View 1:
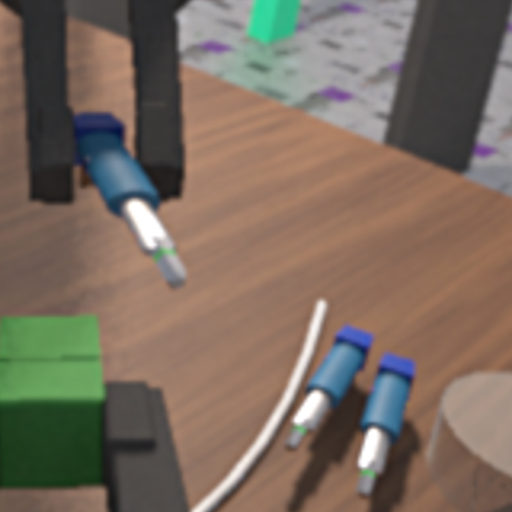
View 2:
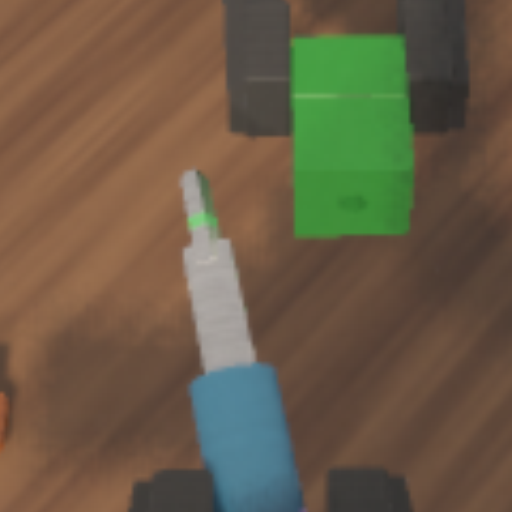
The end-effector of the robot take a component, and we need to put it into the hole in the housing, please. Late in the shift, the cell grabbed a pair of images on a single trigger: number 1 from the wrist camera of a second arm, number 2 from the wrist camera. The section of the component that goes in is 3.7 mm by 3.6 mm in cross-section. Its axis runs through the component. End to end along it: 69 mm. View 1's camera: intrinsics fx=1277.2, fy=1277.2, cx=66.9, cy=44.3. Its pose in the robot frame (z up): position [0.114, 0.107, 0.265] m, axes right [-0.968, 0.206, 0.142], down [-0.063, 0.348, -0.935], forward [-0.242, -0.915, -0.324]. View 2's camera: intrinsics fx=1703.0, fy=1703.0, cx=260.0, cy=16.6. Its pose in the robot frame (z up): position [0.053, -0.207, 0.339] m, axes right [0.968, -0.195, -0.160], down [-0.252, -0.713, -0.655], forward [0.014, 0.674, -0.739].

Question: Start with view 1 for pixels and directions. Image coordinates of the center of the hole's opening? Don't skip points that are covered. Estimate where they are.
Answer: (49, 358)
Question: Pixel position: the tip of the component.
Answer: (178, 282)
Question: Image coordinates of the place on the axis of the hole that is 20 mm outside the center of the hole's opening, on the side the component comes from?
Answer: (48, 298)
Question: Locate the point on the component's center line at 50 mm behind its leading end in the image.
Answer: (110, 163)
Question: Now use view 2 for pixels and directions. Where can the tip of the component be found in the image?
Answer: (192, 174)
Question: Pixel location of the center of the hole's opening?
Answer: (353, 203)
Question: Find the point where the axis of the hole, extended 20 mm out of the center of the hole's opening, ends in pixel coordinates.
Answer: (360, 331)
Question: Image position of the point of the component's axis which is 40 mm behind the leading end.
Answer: (246, 451)
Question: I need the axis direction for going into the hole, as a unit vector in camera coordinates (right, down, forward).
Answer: [-0.01, -0.76, 0.65]
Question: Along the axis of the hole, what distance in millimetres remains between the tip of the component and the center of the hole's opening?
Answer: 3.1 mm
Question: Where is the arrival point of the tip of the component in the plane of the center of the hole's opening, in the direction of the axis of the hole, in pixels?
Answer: (192, 155)
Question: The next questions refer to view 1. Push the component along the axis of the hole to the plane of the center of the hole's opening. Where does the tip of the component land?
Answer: (180, 292)
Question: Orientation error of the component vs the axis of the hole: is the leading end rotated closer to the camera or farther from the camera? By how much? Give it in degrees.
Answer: Farther, 1.1°
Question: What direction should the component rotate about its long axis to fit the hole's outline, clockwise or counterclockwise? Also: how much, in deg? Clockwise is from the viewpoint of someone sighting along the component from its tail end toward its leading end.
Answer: Unclear from this view: probably between 25.0° clockwise and 13.0° counterclockwise. A closer look or another angle would help.
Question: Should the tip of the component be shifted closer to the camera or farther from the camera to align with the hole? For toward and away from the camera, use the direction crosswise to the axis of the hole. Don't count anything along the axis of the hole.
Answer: Farther
